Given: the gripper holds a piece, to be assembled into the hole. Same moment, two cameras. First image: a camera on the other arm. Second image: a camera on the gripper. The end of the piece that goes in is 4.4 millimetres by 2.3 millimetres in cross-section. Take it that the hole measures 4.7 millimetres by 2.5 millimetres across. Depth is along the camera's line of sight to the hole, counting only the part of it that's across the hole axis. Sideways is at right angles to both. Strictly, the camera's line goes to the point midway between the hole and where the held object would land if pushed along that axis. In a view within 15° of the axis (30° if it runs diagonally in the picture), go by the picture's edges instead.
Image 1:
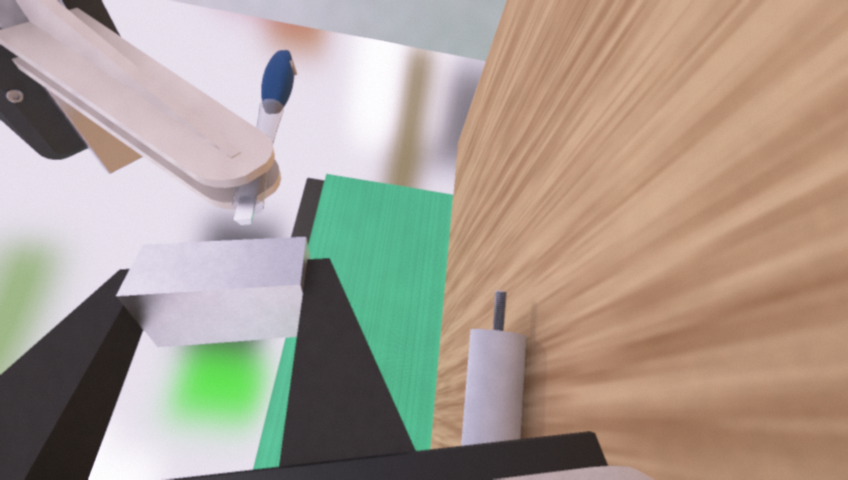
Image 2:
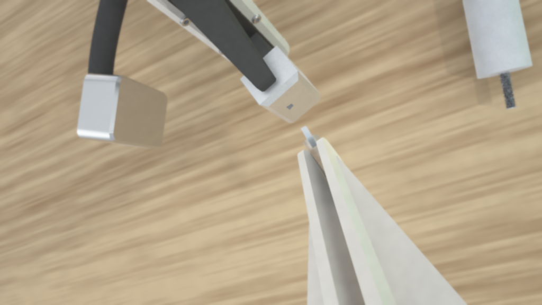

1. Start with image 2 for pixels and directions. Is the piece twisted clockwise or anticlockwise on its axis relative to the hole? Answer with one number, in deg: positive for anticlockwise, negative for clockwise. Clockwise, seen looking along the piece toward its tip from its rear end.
-6
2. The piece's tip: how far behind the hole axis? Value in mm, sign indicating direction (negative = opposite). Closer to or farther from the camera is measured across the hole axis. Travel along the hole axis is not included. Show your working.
Image 2: tip at [304, 128], hole at [290, 106]
Image 1: tip at [244, 221], hole at [230, 255]
Let g be the gap along the axis, d the offset away from image 2's camera, and s the offset to the right in image 2
s ≈ -1.0 mm
In image 2 it looks 10.3 mm out along the axis: 0.92 g + 0.39 d = 10.3
In image 1 it looks 0.8 mm across the axis (right is positive): 0.85 d + 0.52 s = 0.8
Solving: g = 10.5 mm, d = 1.6 mm
=> 1.6
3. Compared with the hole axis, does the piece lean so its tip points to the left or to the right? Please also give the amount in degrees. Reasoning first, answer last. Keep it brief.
Tip at [304, 128]
10 mm back along its center line: [316, 148]
If it were straight, that would be at [318, 146]
The difference has a component of 2.9 px to the left
At about 2.53 px/mm, that's 2.9 / 2.53 = 1.1 mm
Its rear end leans asin(1.1 / 10) = 6° that way, so its tip points to the right
=> Right, 6 deg
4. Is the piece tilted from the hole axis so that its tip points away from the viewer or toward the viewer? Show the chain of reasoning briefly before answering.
If it were straight, the piece would be seen about 71° from end-on
It's seen about 73° from end-on
Its rear end leans 73 - 71 = 2° away from the viewer, so its tip points toward the viewer
=> Toward
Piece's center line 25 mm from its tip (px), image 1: [259, 156]
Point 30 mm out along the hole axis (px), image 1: [253, 179]
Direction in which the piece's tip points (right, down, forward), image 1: [0.09, 0.79, -0.61]
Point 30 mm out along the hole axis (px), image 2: [334, 163]
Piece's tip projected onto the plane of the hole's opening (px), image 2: [289, 109]
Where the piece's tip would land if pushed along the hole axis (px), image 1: [235, 251]
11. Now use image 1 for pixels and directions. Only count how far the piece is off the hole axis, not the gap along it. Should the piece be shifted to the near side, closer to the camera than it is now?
No
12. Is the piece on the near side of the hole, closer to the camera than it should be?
Yes
